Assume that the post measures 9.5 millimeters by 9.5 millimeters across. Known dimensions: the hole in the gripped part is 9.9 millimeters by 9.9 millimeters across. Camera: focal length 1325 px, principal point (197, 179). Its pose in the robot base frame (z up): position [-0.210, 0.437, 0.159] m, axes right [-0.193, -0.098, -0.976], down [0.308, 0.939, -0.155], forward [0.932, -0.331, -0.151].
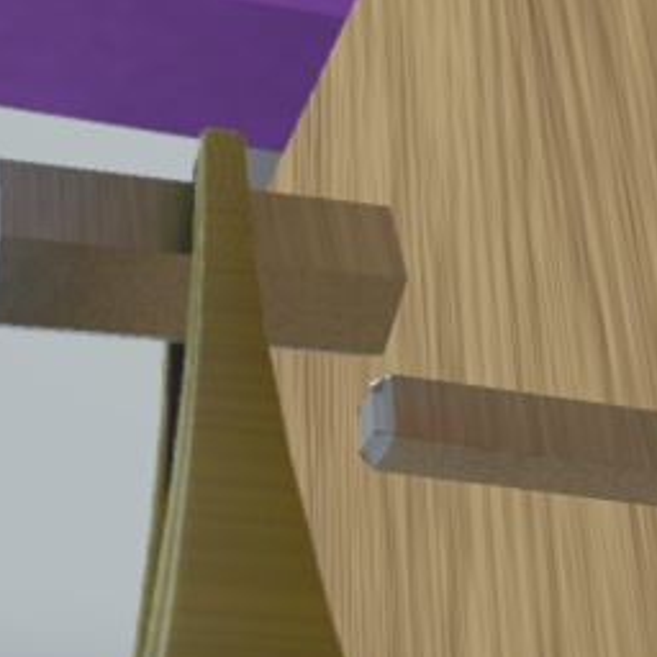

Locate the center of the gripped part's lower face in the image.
(368, 283)

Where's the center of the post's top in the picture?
(366, 420)

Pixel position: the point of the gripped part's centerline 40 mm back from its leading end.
(57, 251)

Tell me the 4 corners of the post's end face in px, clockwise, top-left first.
(373, 378), (377, 431), (358, 461), (355, 409)

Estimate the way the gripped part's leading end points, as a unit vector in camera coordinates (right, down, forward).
[0.94, 0.12, 0.33]

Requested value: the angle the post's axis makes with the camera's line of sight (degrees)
73°

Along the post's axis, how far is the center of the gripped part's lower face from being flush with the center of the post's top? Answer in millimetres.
3.8 mm

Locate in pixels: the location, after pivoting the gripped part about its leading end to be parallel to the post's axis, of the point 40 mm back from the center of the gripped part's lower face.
(50, 235)

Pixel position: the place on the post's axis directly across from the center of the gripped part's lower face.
(337, 416)

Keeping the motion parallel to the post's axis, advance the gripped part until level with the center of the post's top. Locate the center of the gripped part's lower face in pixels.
(397, 287)

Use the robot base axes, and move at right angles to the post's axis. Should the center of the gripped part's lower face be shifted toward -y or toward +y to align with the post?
+y

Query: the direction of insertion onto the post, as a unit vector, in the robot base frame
[0.00, 0.00, -1.00]

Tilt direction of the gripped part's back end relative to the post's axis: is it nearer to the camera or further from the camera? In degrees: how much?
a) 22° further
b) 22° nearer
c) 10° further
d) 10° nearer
d

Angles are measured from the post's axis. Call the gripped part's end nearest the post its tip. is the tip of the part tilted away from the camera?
yes

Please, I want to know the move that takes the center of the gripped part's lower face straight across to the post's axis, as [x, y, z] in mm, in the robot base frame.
[9.8, 15.3, 0.0]

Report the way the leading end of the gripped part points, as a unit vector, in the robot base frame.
[0.16, -0.09, -0.98]

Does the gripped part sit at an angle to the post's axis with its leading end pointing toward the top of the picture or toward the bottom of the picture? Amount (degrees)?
up, 3°

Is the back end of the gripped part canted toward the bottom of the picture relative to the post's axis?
yes

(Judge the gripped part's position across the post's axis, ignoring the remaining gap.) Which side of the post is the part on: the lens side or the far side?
the lens side

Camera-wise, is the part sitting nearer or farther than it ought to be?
nearer

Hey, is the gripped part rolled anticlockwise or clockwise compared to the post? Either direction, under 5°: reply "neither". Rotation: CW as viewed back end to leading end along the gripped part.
neither

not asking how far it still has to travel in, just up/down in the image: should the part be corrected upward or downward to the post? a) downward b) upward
a

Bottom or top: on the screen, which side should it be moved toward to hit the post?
bottom
